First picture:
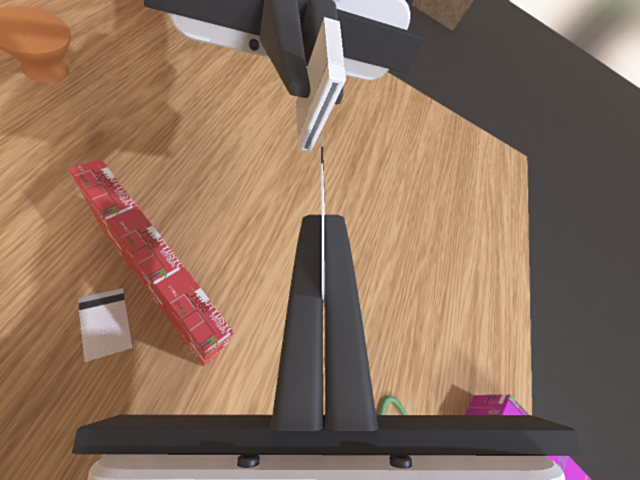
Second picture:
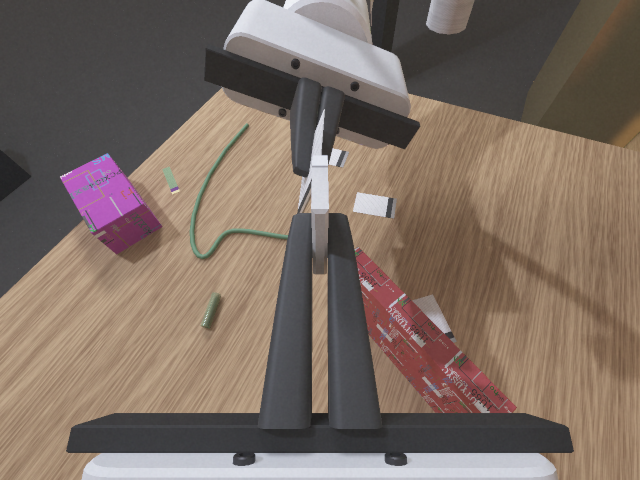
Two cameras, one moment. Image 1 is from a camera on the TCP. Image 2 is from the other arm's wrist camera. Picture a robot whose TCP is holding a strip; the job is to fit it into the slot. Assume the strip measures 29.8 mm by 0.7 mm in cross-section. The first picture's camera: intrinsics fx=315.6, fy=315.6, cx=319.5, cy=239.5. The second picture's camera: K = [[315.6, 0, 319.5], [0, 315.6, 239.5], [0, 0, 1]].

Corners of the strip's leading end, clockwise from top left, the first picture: [321, 136], [323, 136], [324, 183], [322, 183]
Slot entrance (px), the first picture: [318, 121]
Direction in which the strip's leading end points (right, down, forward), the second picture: [-0.05, 0.78, -0.62]
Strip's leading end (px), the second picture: [306, 205]
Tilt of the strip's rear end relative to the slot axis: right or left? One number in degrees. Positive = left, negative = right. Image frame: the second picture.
-3
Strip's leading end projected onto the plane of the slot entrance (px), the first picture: [321, 147]
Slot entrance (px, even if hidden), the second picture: [320, 193]
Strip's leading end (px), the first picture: [323, 162]
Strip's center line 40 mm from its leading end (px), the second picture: [312, 145]
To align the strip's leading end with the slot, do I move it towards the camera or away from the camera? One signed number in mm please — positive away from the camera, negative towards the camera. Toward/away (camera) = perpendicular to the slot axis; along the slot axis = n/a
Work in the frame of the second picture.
-13
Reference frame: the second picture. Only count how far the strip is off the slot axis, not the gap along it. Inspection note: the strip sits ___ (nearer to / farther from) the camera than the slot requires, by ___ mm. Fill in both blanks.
Farther from, 13 mm
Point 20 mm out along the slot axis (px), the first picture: [322, 175]
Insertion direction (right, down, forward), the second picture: [0.00, 0.80, -0.60]
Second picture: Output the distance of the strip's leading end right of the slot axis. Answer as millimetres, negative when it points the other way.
-5
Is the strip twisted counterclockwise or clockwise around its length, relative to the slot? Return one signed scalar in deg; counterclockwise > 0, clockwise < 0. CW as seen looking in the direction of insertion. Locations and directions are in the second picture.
20
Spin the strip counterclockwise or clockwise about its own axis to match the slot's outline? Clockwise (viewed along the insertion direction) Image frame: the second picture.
Clockwise
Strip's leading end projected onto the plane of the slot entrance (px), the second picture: [306, 217]
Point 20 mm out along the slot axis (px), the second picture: [320, 157]
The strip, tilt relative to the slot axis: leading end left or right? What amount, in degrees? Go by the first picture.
Right, 3°
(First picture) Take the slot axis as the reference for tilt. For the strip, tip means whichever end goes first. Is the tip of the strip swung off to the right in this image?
Yes.
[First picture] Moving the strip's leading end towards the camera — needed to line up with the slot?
Yes
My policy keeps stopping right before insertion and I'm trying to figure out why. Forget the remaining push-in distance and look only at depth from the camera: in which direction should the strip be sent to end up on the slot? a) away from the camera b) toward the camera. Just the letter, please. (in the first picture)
b
